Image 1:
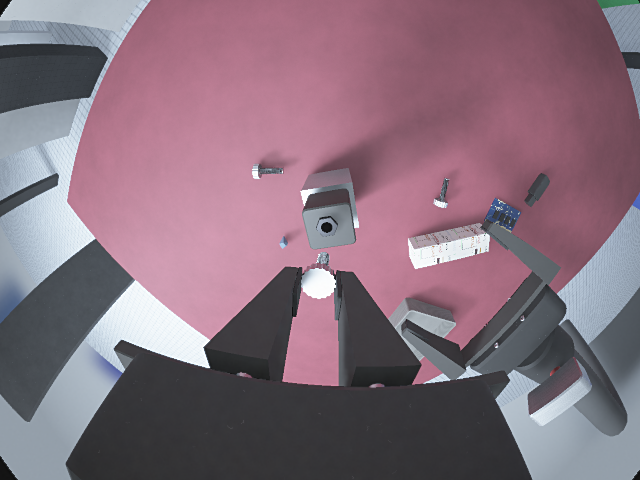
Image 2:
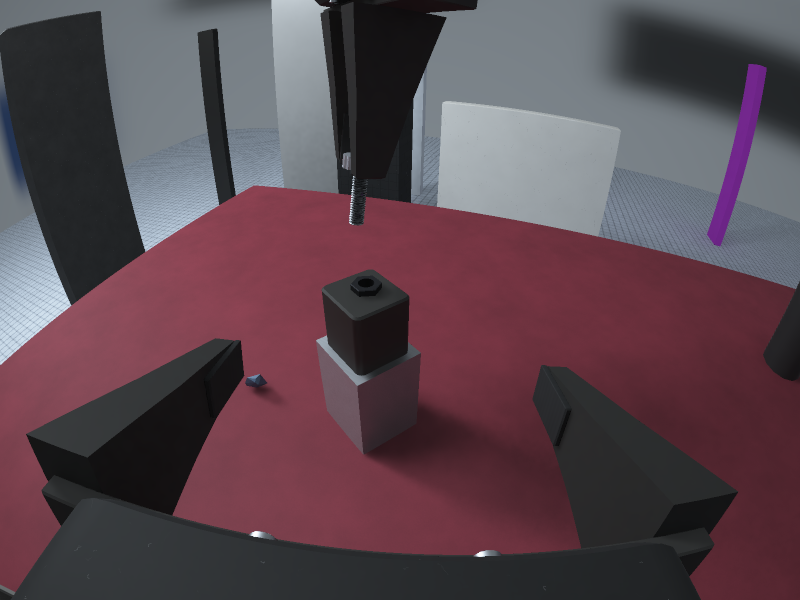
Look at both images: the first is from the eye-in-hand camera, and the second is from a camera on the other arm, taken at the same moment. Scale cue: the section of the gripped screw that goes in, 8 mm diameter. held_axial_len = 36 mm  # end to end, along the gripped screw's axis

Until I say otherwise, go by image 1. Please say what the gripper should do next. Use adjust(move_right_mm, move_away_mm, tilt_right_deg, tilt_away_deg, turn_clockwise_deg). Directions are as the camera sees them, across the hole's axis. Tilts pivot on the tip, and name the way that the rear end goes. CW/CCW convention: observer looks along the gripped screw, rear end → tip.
adjust(0.2, -4.1, 3, 8, 0)
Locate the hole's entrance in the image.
(326, 227)
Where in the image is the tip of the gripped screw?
(324, 256)
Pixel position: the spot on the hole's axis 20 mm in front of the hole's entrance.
(325, 239)
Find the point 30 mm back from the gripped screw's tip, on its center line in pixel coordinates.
(319, 278)
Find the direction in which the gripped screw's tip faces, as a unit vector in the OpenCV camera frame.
[0.09, -0.32, 0.94]
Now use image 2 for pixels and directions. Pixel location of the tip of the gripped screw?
(356, 223)
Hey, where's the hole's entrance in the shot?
(366, 282)
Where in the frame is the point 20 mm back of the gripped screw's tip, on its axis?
(359, 186)
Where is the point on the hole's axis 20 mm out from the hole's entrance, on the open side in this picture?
(364, 251)
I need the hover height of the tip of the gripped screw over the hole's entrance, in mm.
38 mm
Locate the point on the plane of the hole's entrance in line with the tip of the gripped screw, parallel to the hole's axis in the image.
(359, 284)
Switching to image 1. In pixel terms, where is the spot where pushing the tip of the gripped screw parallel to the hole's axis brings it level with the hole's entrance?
(326, 232)
